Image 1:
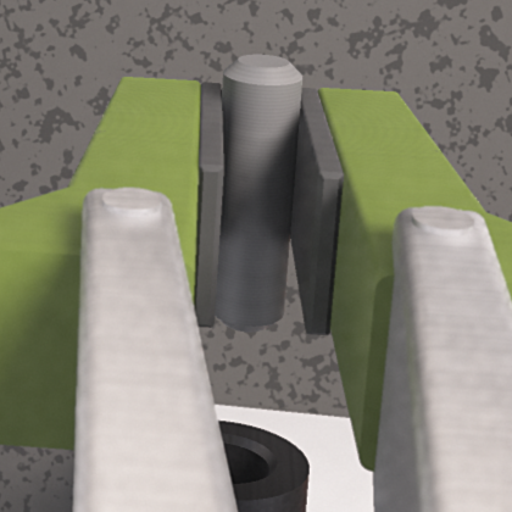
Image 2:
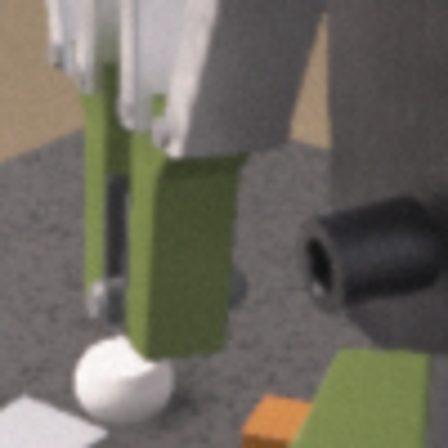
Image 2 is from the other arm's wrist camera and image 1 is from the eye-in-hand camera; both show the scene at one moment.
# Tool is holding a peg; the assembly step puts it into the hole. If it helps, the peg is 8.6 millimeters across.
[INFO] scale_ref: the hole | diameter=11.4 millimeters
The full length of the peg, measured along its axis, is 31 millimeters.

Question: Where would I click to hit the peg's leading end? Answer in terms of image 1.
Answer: (245, 320)

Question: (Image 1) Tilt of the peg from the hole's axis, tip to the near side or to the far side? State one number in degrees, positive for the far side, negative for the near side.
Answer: +8

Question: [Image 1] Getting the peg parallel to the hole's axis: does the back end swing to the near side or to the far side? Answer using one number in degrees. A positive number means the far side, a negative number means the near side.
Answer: +8

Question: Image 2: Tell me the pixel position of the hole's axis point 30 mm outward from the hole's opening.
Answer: (181, 304)

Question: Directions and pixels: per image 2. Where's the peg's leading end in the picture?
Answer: (241, 285)

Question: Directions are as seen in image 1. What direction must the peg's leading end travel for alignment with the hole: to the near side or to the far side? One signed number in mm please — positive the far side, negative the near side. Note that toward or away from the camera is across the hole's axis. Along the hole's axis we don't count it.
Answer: -0.4

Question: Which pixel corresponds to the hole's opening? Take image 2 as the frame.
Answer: (319, 267)

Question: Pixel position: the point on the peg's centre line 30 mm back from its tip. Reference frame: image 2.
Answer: (97, 303)

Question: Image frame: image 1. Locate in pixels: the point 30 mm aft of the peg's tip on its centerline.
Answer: (263, 69)

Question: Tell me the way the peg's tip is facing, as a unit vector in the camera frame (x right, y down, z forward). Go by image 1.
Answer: [-0.04, 0.97, 0.24]

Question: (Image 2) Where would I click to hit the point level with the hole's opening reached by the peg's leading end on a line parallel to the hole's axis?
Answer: (315, 266)

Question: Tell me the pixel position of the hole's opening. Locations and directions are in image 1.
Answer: (220, 457)

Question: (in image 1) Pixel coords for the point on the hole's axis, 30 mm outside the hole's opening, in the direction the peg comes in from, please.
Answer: (239, 204)

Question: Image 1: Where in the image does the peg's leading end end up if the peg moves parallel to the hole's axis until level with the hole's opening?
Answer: (235, 456)
